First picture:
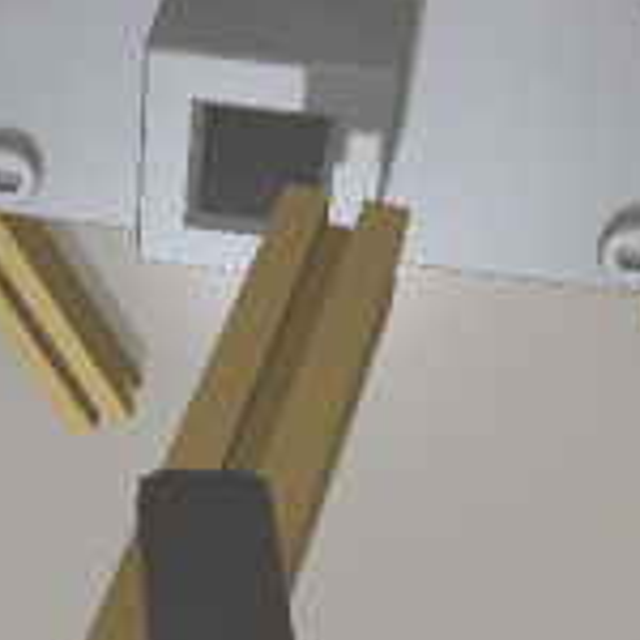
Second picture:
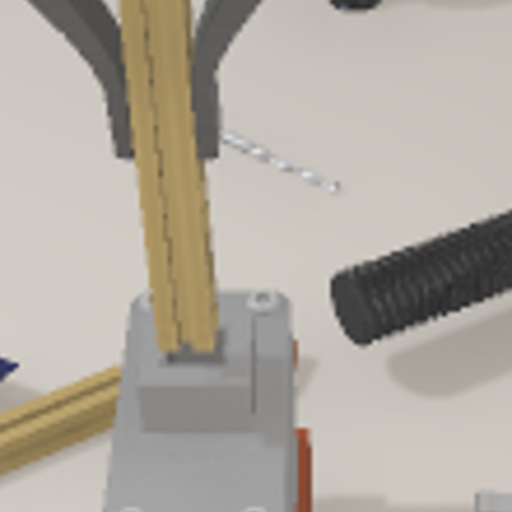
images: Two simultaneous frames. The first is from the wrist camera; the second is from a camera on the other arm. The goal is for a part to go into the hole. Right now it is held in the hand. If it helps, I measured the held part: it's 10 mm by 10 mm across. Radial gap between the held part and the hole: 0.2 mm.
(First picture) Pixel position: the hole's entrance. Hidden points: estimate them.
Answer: (259, 173)
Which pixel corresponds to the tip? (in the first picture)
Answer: (339, 248)
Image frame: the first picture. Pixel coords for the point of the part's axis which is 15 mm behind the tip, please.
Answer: (295, 360)
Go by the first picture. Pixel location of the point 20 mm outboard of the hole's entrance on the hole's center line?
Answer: (223, 311)
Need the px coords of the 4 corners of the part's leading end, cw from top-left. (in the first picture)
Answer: (286, 182), (411, 208), (390, 311), (272, 286)
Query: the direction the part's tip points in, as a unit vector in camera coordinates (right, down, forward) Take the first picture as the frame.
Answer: [0.32, -0.71, 0.62]
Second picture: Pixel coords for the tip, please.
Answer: (188, 334)
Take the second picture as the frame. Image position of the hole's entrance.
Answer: (196, 343)
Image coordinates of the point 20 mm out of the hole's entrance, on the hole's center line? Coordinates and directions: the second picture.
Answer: (188, 260)
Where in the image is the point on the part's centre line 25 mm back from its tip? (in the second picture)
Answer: (176, 215)
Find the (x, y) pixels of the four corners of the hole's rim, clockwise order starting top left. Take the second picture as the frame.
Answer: (170, 324), (225, 324), (222, 362), (166, 362)
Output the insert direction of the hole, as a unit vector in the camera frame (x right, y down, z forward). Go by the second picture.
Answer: [-0.01, 0.76, 0.65]
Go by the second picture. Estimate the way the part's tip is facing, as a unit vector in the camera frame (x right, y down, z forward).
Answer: [0.02, 0.83, 0.56]
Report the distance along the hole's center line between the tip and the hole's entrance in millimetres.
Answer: 9 mm
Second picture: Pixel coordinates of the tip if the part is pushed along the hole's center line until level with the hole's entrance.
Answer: (192, 372)
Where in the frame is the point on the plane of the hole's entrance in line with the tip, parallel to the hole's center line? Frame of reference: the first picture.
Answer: (351, 186)
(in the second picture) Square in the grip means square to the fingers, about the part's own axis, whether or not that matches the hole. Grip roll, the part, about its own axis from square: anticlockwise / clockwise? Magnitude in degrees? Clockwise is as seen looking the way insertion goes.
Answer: 0°
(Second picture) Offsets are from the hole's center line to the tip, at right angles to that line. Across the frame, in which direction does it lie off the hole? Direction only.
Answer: left
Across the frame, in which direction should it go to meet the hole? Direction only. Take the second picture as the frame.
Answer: right
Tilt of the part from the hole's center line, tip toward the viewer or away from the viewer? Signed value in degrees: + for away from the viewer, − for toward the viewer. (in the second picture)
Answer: -6
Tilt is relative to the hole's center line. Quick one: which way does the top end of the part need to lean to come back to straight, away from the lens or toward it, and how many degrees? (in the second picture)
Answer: Toward the lens, 6°
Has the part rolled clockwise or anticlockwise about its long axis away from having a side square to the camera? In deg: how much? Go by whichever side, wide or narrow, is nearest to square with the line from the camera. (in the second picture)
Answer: Unclear from this view: probably between 15° clockwise and 15° anticlockwise. I'd look again from closer, or from another side.
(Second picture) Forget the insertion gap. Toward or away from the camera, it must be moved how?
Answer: Away from the camera
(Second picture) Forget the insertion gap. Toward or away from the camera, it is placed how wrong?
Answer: Too much toward the camera
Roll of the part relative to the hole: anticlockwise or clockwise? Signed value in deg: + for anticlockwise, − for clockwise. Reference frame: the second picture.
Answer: -1
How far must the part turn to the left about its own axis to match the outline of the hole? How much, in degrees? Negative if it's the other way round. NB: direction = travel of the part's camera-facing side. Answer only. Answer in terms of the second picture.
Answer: -1
